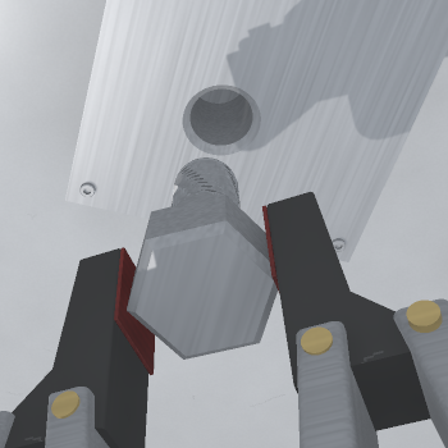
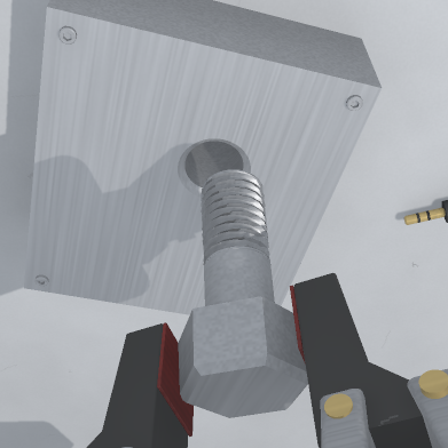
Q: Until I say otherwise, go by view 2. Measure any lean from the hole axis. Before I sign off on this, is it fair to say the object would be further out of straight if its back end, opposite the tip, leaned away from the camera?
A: Yes
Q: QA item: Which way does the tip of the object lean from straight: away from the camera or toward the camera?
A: The tip leans 11.2° toward the camera.
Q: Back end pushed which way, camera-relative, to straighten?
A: Toward the camera.
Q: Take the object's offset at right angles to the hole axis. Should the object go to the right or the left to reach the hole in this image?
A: The left
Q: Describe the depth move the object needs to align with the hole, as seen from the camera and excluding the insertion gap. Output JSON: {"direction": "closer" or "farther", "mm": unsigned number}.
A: {"direction": "farther", "mm": 7.9}
